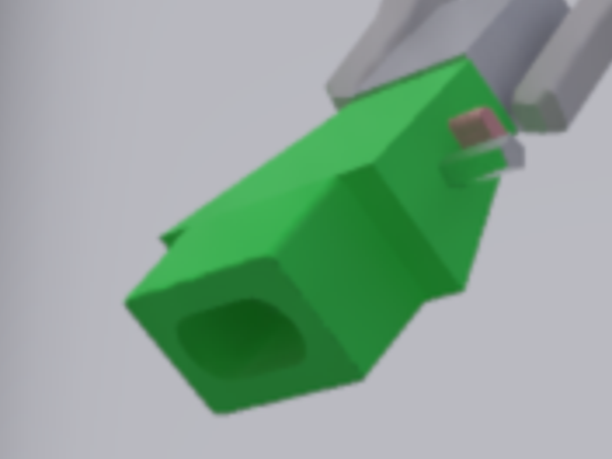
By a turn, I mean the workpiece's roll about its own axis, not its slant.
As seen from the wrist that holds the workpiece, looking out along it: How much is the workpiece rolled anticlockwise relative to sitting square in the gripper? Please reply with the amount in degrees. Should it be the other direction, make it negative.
-18
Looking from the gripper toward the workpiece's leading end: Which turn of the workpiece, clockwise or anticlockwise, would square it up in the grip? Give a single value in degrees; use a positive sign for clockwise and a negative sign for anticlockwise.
-18
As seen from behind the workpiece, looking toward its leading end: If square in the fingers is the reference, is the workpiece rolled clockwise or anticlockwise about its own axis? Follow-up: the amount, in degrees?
clockwise, 18°
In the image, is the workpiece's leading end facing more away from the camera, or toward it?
toward
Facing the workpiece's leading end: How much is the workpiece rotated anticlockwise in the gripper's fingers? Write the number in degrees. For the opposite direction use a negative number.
18
